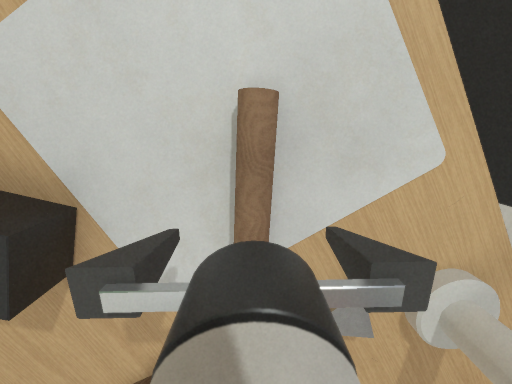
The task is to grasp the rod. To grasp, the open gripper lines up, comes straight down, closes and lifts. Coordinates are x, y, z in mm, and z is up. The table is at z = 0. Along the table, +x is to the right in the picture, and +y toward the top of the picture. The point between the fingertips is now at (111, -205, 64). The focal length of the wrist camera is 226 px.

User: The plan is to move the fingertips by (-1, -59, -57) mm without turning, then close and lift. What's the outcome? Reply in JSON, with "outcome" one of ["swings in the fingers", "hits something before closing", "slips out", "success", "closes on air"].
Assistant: {"outcome": "success"}

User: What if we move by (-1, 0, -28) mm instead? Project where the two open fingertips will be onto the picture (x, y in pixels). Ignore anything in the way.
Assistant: (188, 219) and (313, 218)

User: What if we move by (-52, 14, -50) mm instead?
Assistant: (137, 196) and (253, 195)

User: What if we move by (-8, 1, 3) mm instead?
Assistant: (166, 235) and (315, 232)

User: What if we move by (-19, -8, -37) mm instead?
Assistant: (171, 225) and (290, 223)

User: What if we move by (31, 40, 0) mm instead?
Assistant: (220, 179) and (375, 177)

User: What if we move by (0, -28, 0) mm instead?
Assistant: (182, 267) and (322, 265)

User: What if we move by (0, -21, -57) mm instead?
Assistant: (199, 229) and (305, 227)
